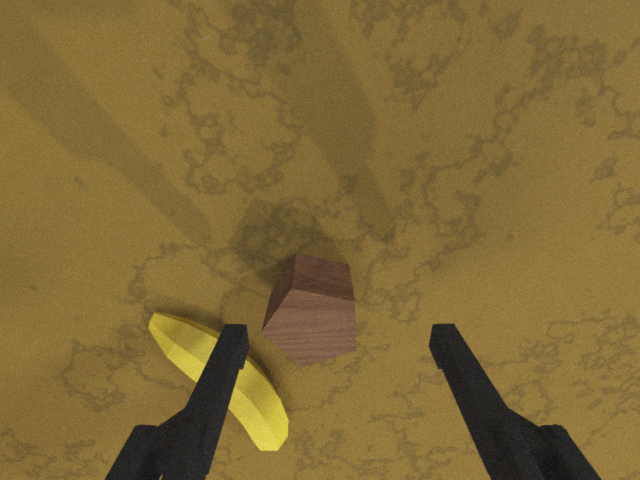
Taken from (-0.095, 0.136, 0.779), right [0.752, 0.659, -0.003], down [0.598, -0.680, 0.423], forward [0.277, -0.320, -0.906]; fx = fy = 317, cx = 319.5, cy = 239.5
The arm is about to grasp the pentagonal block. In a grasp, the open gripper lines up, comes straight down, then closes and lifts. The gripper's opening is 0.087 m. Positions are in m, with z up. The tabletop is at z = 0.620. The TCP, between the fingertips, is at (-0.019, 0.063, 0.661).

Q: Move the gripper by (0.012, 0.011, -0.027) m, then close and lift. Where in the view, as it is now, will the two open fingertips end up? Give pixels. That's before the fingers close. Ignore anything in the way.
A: (287, 300) and (444, 300)

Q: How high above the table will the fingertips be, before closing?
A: 0.013 m

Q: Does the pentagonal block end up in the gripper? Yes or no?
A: No
